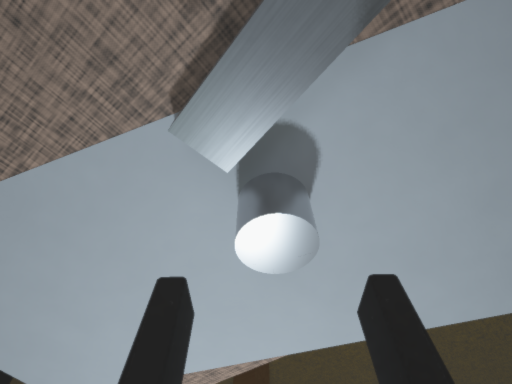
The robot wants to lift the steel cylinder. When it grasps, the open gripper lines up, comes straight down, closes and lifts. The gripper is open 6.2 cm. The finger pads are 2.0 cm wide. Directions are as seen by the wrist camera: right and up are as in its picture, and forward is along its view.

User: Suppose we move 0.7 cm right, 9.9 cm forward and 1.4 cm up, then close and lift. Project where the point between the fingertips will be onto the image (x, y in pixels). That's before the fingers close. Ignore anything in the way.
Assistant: [276, 225]

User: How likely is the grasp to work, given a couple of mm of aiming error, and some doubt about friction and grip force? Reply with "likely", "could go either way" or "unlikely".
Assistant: likely
